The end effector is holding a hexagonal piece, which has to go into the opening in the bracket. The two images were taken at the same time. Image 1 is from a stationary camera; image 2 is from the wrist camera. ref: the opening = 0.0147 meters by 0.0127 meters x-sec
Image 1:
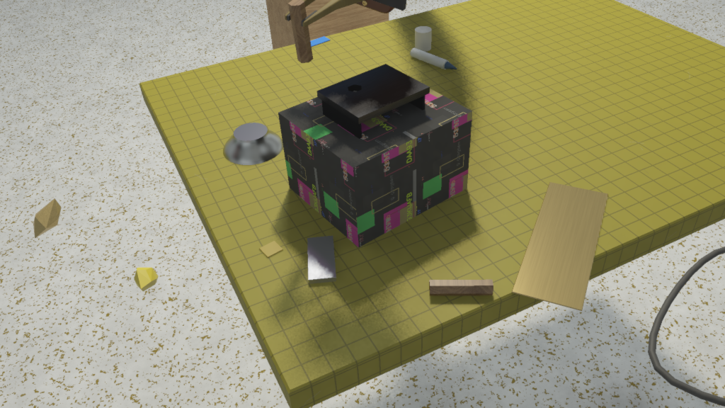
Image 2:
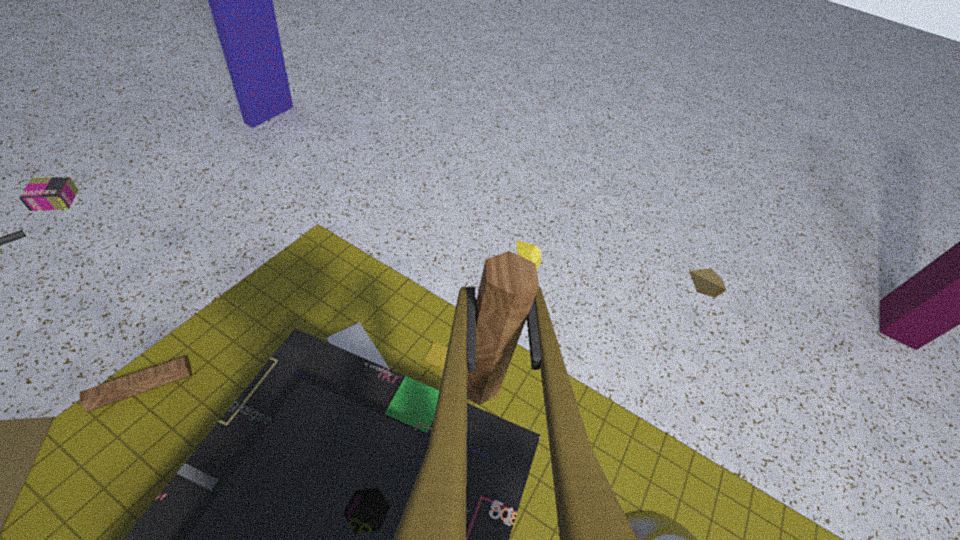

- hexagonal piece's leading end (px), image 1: (305, 59)
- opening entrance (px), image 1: (354, 88)
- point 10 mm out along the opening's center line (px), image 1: (354, 78)
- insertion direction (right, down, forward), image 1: [0.05, 0.78, 0.62]
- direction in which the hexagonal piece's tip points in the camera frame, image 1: [0.09, 0.76, 0.64]
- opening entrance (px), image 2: (367, 510)
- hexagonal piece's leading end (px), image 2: (478, 384)
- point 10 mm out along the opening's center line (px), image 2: (365, 502)
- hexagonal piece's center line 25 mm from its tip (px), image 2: (491, 339)
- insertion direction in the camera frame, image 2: [-0.13, 0.64, 0.76]
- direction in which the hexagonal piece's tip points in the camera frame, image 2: [-0.15, 0.67, 0.73]
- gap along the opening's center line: 34.2 mm
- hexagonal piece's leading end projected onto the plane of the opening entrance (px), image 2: (466, 426)
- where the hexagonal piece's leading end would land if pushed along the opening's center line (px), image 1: (309, 94)

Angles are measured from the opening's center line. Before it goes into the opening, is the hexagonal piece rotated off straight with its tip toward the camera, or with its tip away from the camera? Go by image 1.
It's rotated with its tip away from the camera.

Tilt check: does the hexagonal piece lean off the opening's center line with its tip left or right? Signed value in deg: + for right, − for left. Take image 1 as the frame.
2

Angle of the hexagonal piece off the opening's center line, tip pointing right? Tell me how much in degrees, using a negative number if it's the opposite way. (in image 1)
2

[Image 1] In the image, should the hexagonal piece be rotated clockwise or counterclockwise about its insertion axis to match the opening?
clockwise

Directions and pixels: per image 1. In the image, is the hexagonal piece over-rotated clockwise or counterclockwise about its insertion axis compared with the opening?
counterclockwise

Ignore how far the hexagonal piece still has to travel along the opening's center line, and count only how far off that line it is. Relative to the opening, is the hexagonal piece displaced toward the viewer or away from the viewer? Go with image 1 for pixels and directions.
Toward the viewer

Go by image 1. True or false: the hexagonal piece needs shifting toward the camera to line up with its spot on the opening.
False
